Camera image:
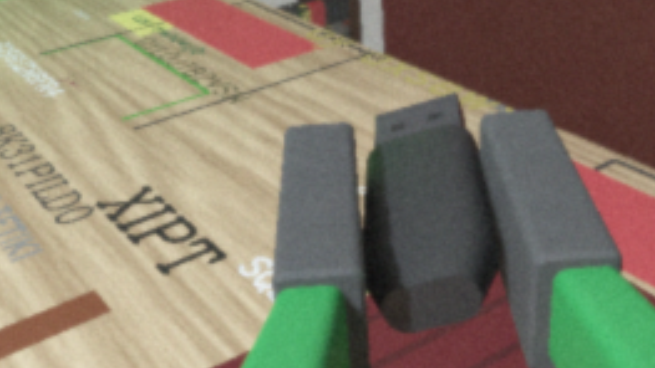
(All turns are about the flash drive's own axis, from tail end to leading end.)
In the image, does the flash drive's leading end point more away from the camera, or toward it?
away
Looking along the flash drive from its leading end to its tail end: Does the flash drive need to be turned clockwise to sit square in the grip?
no
